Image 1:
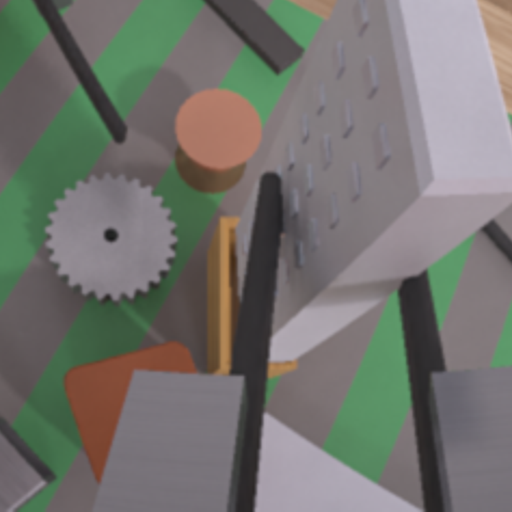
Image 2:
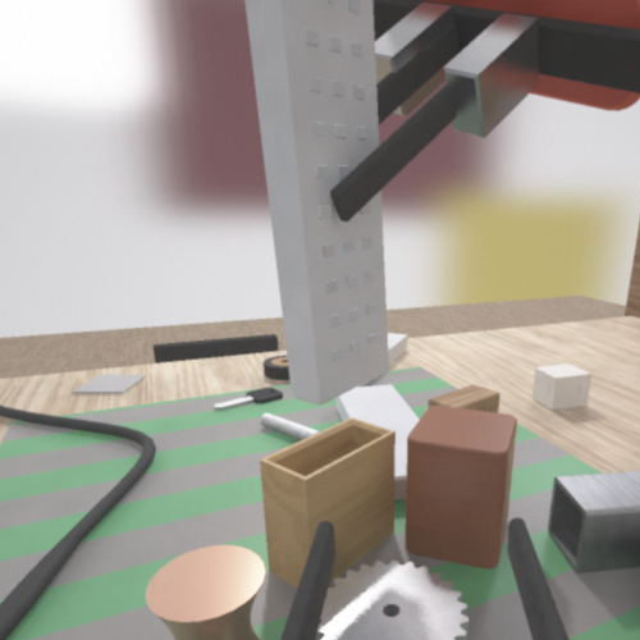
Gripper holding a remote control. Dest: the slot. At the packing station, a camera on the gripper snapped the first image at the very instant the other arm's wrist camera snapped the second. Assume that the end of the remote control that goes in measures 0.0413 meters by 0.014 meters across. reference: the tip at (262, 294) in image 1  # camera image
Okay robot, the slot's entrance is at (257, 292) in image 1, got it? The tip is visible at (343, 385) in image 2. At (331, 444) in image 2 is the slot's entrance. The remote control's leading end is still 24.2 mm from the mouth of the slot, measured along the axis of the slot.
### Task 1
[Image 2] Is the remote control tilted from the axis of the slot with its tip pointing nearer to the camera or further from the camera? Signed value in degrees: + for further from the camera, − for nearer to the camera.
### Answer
+1

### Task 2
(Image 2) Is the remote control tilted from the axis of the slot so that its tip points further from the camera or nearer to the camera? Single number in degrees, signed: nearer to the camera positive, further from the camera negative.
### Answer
-1

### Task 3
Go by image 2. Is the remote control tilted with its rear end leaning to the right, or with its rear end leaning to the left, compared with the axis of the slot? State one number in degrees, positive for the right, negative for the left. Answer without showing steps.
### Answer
-3

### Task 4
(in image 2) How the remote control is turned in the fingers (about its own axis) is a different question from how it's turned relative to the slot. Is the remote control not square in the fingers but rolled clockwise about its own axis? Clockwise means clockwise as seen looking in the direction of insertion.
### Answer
No

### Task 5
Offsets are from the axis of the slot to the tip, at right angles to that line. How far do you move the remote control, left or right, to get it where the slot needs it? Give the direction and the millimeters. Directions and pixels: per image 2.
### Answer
5 mm left

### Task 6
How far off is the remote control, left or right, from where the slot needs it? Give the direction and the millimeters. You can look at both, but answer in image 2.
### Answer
5 mm right

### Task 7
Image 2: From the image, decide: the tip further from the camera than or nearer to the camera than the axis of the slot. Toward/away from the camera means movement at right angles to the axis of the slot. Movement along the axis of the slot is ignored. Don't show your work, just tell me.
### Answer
Further
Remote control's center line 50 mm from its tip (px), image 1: (299, 245)
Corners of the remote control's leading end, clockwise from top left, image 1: (239, 233), (276, 233), (285, 357), (247, 358)
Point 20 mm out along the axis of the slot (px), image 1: (267, 280)
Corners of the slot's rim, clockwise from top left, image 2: (272, 459), (352, 421), (384, 432), (305, 473)
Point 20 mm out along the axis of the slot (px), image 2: (330, 398)
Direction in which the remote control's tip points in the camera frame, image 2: [0.03, 0.93, 0.36]
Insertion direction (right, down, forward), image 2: [-0.02, 0.94, 0.33]
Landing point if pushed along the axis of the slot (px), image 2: (345, 441)
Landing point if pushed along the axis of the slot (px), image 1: (250, 307)

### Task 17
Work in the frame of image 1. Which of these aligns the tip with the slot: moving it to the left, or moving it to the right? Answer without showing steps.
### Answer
Right

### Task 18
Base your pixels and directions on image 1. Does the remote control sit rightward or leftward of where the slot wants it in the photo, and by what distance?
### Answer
Leftward, 2 mm
